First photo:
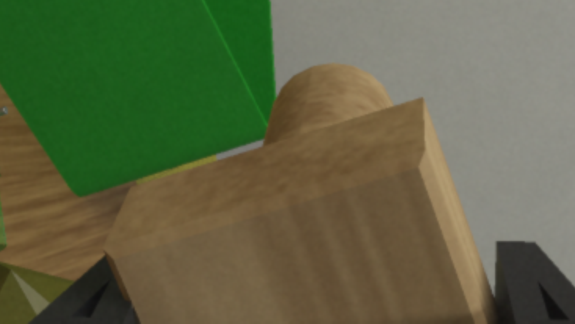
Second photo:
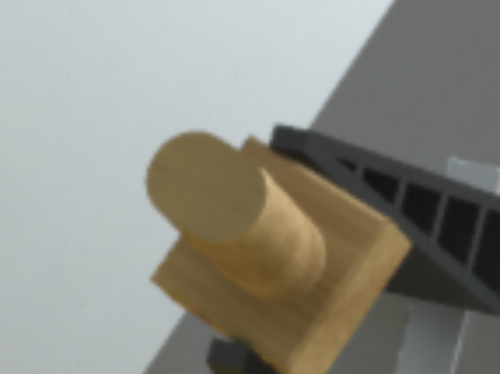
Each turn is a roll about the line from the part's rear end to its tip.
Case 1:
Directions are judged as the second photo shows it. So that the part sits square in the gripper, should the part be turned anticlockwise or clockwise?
Anticlockwise
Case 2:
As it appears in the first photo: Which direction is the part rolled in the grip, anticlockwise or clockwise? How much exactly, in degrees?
19° anticlockwise
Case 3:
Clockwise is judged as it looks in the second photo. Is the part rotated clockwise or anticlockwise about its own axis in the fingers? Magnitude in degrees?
19° clockwise
